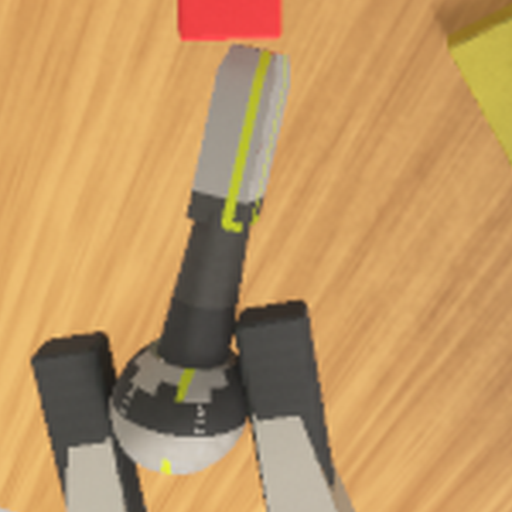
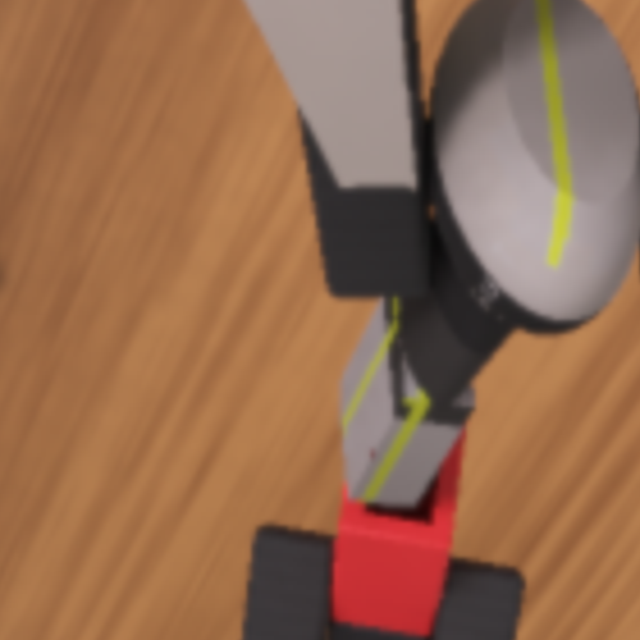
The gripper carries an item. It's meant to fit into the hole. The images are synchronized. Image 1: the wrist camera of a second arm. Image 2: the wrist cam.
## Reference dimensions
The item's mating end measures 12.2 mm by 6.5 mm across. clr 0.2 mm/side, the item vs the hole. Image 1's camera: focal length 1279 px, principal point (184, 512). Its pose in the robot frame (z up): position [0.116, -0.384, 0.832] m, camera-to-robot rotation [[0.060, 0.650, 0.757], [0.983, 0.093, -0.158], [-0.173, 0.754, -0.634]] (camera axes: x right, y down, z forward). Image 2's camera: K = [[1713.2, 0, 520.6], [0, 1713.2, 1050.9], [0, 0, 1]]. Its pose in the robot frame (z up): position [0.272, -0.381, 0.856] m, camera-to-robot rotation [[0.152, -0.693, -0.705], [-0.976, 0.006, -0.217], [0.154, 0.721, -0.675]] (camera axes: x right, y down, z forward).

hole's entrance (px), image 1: (229, 39)
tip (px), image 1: (261, 49)
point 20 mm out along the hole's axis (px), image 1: (230, 218)
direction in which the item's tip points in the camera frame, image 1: [0.21, -0.91, -0.35]
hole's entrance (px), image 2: (405, 463)
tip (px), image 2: (368, 459)
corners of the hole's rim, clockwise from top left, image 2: (378, 402), (447, 415), (432, 525), (362, 513)
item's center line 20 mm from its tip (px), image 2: (437, 335)
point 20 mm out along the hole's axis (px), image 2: (427, 327)
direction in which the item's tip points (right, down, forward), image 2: [-0.38, 0.23, 0.90]
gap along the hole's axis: 0.1 cm
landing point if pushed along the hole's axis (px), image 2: (367, 466)
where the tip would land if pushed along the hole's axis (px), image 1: (261, 38)
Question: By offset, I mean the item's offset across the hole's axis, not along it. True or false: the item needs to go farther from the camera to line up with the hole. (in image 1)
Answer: True
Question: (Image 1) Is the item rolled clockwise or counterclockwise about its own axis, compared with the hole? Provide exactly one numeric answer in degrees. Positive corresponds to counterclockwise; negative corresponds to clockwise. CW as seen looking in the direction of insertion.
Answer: 12
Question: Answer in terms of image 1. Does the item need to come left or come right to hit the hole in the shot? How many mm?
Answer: Left, 4 mm
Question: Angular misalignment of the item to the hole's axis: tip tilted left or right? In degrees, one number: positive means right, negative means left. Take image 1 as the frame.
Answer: 13
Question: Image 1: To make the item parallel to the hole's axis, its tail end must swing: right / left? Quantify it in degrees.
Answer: right, 13 degrees
